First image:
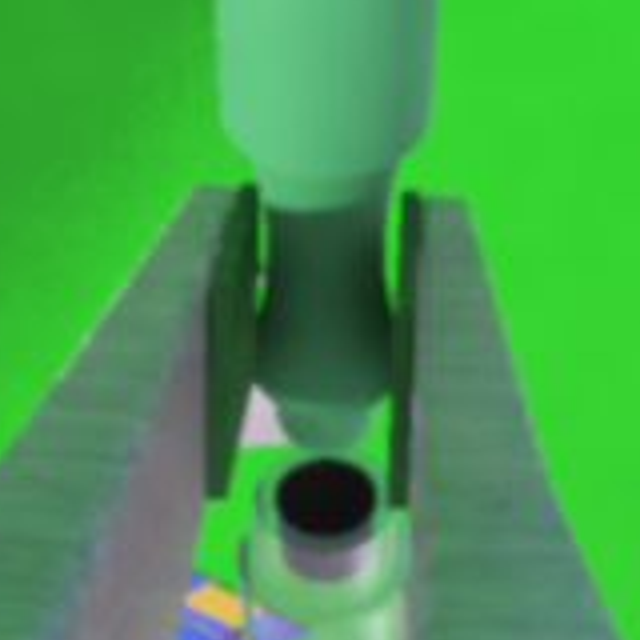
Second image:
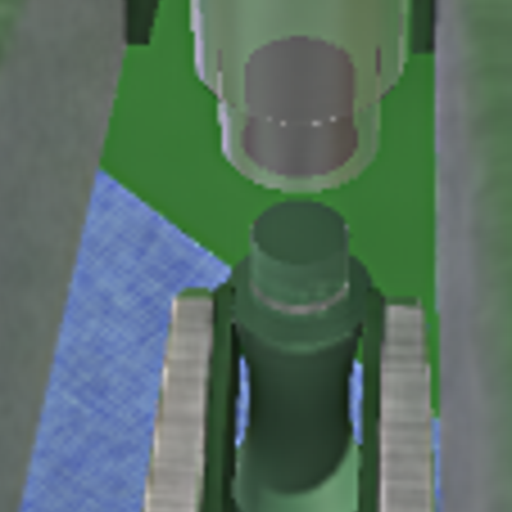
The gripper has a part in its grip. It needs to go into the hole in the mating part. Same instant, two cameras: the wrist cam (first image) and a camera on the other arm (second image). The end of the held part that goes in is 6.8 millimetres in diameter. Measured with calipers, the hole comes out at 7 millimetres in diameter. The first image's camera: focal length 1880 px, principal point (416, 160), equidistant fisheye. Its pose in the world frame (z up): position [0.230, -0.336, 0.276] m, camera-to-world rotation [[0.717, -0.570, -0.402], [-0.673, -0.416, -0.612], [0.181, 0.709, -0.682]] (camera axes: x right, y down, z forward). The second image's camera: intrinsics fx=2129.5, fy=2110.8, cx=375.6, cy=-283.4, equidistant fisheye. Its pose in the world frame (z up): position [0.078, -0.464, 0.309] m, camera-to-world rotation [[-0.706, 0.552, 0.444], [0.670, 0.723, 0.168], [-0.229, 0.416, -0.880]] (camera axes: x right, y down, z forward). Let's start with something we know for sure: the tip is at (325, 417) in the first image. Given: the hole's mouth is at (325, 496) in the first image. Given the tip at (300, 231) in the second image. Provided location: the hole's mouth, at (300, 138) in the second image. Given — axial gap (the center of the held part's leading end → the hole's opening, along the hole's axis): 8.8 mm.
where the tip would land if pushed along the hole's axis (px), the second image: (299, 137)
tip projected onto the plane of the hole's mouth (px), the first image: (326, 496)
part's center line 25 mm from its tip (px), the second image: (299, 461)
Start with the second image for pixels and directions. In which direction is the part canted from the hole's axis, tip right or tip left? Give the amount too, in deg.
right, 0.4°
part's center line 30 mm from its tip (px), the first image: (326, 78)
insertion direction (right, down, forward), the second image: [0.02, -0.86, -0.51]
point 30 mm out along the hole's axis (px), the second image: (302, 428)
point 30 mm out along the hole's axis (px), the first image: (323, 187)
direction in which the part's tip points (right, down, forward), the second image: [0.03, -0.86, -0.50]
